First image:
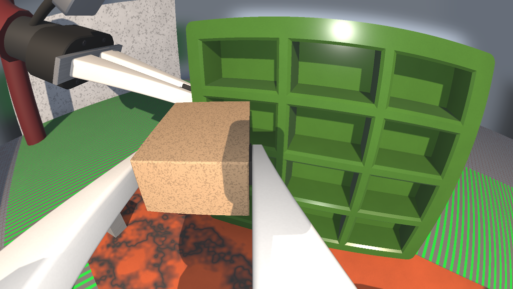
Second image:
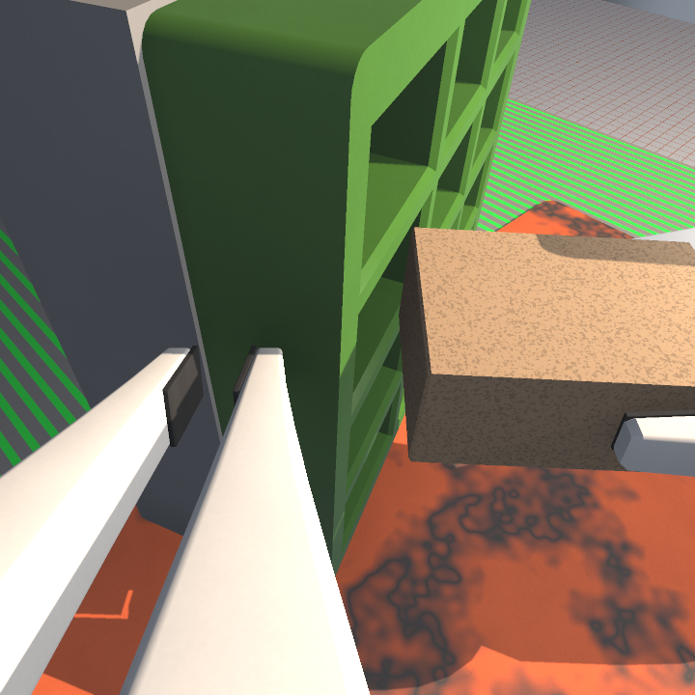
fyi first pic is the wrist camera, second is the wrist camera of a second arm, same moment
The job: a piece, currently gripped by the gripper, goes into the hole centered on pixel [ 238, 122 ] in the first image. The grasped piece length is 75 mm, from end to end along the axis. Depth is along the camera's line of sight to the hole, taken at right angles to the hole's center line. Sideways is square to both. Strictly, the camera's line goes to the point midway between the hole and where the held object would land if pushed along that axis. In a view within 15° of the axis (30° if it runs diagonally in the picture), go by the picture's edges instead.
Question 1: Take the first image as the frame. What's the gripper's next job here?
Tilt the piece's tail end 14.6° toward the top of the picture and 15.7° further from the camera, pivoting on its leading end. Move the piece 12.3 mm toward the bottom of the picture and 9.7 mm nearer to the camera. Then slide it straight in.
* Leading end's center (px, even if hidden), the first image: (213, 121)
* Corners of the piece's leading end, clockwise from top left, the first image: (176, 103), (248, 101), (249, 140), (182, 140)
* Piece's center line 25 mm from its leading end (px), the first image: (207, 138)
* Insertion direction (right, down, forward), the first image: [0.36, -0.45, 0.81]
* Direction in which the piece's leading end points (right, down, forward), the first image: [0.00, -0.49, 0.87]
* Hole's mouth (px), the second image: (393, 298)
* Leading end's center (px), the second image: (410, 338)
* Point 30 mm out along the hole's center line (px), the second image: (501, 330)
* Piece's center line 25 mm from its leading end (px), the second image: (509, 343)
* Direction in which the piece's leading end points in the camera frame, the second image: [-1.00, -0.05, -0.02]
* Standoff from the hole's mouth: 9.4 mm
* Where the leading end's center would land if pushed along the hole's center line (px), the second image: (374, 327)
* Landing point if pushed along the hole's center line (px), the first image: (219, 117)
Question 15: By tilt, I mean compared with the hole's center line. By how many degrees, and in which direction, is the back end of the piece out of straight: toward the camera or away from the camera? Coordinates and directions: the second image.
16.4°, away from the camera
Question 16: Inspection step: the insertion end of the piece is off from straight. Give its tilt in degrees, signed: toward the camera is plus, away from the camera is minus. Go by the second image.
16.4°
